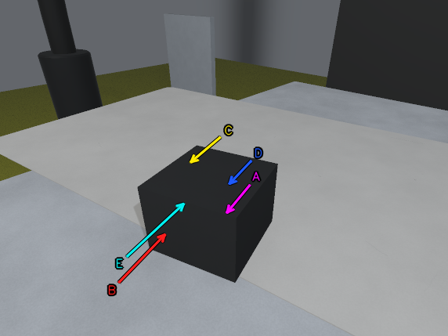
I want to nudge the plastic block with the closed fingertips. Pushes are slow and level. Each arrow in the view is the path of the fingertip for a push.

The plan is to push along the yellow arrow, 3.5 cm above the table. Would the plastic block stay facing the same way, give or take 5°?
No
